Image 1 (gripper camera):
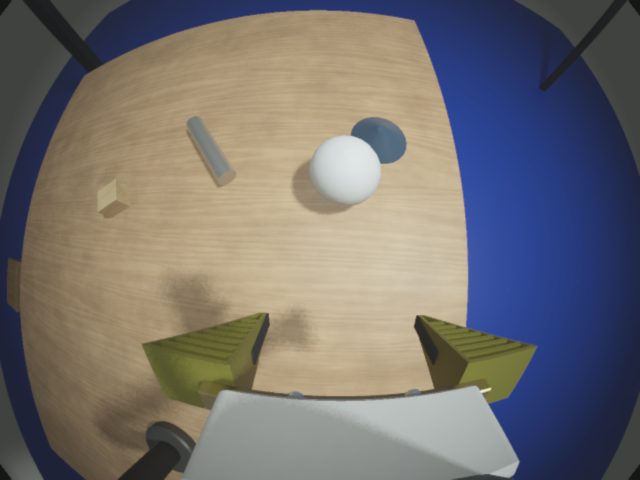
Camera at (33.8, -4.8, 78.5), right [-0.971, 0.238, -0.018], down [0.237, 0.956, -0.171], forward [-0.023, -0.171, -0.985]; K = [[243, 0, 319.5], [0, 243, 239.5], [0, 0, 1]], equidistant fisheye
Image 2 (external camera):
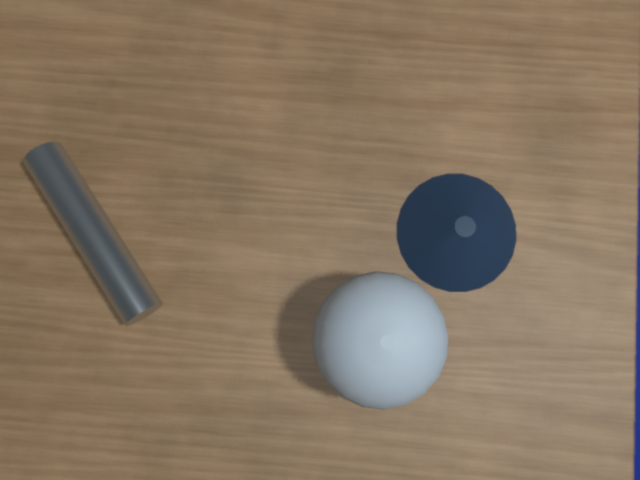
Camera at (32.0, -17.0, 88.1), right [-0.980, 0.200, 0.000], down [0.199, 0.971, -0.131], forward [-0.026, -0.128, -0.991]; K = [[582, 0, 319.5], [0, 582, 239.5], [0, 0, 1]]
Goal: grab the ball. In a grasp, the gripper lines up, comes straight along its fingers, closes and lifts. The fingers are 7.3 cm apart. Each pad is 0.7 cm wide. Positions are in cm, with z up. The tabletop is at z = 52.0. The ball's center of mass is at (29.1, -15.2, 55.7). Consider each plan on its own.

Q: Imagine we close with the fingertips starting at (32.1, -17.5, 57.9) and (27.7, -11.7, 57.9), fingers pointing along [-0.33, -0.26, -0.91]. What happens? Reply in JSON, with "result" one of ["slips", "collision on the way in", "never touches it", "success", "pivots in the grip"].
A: {"result": "slips"}

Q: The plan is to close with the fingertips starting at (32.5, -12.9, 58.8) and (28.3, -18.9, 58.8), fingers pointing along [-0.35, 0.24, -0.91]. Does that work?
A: No
